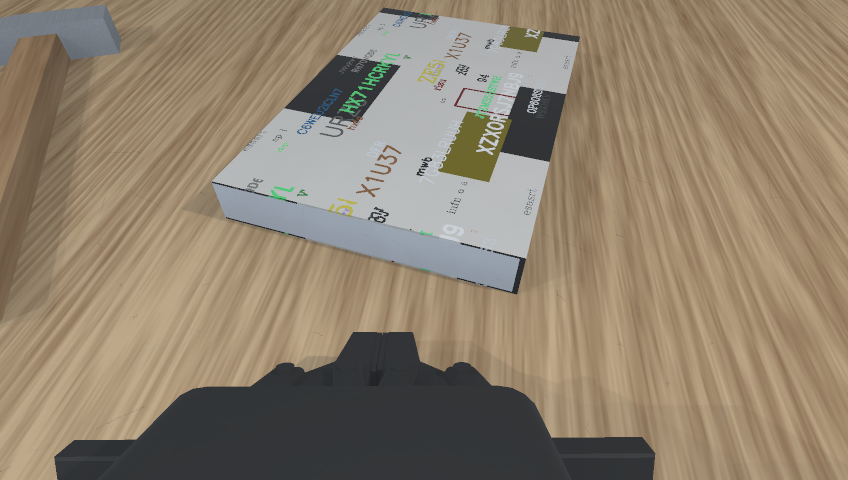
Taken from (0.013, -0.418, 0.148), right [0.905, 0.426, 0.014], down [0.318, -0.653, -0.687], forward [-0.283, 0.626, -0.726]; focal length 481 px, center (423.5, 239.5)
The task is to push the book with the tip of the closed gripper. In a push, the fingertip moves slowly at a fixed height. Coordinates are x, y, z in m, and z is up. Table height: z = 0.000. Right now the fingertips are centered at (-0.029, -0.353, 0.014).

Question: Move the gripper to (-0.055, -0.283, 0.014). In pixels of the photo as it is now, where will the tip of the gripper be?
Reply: (408, 196)

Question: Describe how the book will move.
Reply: It slides along with almost no turn.

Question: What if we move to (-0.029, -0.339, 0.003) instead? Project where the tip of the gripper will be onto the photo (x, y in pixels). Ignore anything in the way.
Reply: (404, 337)

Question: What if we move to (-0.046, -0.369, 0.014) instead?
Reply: (310, 376)
